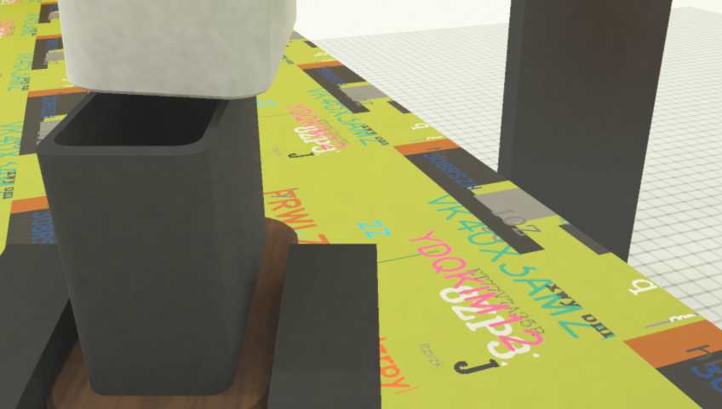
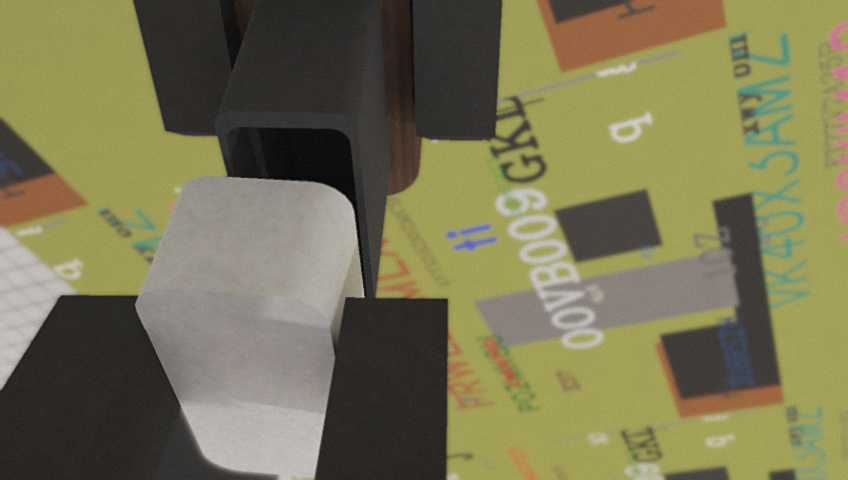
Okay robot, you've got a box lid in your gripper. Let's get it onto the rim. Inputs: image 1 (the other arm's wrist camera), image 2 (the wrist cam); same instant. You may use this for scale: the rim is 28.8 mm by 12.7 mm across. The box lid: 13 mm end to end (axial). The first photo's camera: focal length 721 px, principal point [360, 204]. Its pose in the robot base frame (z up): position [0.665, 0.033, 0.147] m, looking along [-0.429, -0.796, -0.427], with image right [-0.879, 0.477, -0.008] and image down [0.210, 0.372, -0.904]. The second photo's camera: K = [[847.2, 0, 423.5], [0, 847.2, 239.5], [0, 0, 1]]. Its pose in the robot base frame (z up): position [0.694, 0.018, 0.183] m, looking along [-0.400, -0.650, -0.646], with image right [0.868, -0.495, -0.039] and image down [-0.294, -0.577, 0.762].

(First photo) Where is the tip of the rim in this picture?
[163, 89]
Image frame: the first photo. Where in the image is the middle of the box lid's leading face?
[202, 45]
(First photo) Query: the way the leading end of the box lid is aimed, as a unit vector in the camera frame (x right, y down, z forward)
[-0.06, 0.90, 0.44]
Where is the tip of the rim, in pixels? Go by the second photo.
[303, 227]
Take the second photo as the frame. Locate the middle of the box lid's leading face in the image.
[287, 287]
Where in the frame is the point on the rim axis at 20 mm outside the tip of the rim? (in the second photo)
[268, 401]
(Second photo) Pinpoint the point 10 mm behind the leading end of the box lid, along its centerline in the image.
[265, 370]
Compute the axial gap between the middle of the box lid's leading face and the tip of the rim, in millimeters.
2.0 mm
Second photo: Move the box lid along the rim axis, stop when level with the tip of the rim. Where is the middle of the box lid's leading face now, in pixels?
[290, 273]
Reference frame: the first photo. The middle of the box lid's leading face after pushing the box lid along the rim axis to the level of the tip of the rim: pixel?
[204, 65]
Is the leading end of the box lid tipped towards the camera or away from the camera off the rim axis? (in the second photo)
Towards
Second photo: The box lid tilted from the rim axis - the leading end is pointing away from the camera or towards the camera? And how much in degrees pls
Towards, 3 degrees
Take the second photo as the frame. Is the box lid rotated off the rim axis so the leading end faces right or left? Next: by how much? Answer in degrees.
Right, 3 degrees
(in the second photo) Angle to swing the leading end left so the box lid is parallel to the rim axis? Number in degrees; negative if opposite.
3
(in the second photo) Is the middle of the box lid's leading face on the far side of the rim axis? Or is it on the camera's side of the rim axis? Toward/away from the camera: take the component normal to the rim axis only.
Far side
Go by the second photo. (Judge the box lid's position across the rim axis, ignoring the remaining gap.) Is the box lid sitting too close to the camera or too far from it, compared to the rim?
Too far
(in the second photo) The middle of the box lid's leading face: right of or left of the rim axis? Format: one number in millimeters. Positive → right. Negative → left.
-0.4
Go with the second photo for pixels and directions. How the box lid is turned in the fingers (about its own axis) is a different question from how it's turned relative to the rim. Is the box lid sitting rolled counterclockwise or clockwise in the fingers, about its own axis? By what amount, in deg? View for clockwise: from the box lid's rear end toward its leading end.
0 degrees
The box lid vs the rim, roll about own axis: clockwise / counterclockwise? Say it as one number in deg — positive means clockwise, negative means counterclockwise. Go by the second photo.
0
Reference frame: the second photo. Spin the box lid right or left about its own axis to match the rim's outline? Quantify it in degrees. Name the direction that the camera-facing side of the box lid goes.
0 degrees
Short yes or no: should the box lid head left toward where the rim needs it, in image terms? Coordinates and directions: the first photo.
Yes
